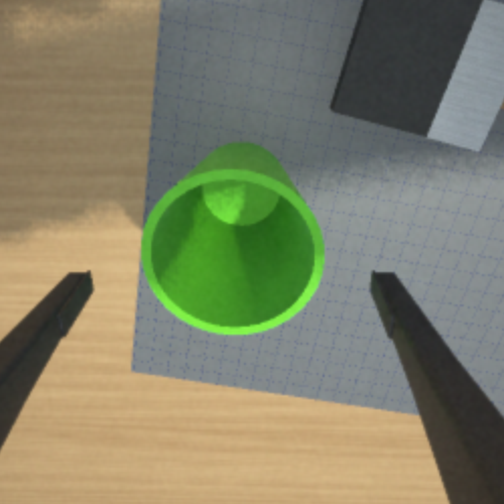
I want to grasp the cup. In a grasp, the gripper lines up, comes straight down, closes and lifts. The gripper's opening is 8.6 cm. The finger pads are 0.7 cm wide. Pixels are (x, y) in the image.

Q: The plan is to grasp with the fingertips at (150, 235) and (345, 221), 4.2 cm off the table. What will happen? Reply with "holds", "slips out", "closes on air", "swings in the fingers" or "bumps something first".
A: holds
